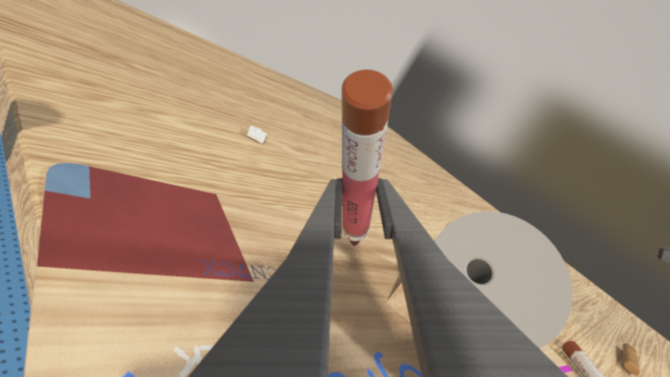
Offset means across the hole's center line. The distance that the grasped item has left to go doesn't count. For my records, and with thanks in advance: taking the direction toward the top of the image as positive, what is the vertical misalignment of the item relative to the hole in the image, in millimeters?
+13.3 mm
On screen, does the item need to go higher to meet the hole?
No
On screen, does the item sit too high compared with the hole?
Yes
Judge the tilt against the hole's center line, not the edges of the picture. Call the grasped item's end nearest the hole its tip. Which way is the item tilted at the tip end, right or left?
Right
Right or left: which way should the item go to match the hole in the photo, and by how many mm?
Right, 70.1 mm
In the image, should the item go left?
No
